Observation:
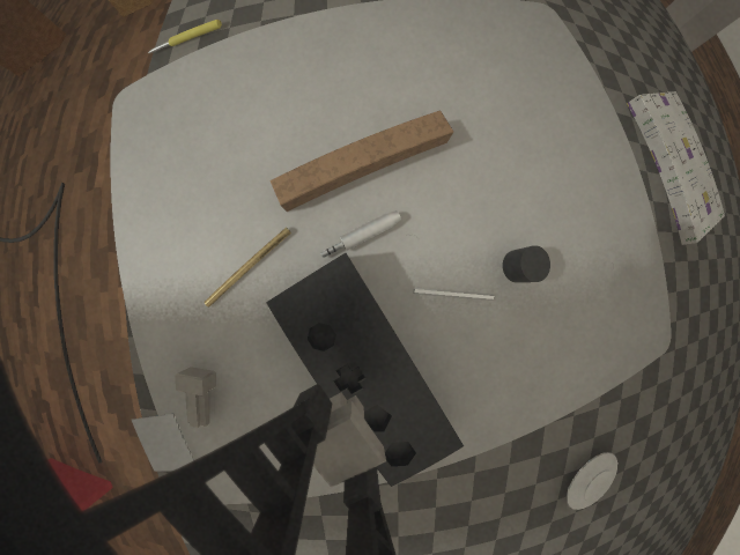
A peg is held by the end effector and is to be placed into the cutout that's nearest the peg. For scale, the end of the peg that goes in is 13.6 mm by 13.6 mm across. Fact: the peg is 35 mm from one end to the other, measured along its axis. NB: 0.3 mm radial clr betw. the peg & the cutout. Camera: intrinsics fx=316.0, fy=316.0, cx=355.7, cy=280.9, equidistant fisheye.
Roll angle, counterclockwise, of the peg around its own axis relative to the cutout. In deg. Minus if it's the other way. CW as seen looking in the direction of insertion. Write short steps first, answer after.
Across its tip, its midline runs from [331, 415] to [357, 401]
Matched to the cutout, that would run from [331, 415] to [357, 401]
So it's rolled about 0°
Answer: 0

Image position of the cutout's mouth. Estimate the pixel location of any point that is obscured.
[349, 380]

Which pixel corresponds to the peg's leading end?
[344, 408]

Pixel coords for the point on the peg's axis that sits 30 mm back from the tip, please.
[341, 446]

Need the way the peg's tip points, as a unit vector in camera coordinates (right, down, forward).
[0.00, 0.00, 1.00]

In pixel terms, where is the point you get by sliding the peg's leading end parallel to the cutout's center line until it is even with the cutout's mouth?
[347, 381]
